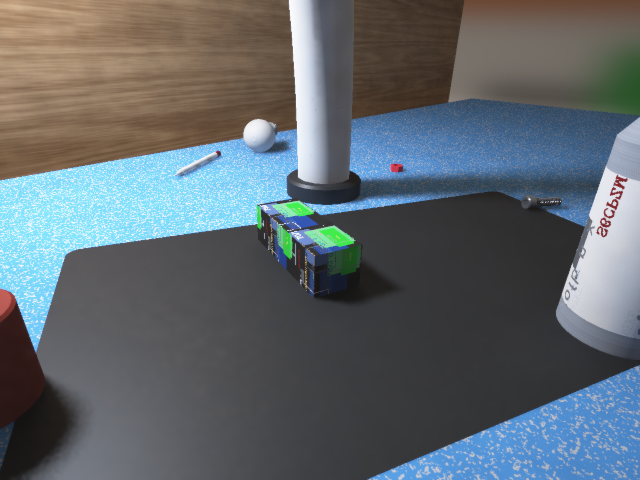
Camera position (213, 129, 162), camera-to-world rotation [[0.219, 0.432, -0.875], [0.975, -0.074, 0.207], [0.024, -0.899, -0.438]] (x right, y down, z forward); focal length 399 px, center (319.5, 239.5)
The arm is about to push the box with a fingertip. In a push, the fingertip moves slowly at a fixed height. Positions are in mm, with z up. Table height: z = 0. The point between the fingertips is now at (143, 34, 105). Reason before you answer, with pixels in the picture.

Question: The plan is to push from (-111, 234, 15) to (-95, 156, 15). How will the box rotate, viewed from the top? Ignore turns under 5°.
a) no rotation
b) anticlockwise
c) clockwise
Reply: Center of mass: (303, 241)
Path: (349, 222) to (267, 236)
Looking along the push, its line passes 25 mm right of the center of mass.
Pushing on the right turns it counterclockwise.
Answer: b
